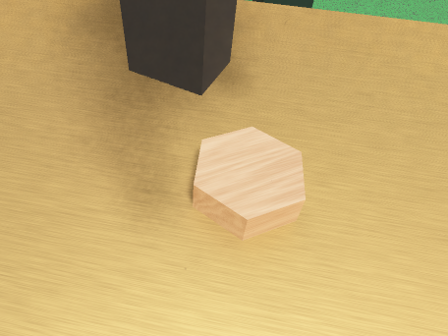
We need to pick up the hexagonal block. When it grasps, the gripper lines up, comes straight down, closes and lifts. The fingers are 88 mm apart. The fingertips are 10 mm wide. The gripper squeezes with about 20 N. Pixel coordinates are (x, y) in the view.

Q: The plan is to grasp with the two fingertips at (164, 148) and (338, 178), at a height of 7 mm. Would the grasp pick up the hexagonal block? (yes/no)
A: yes
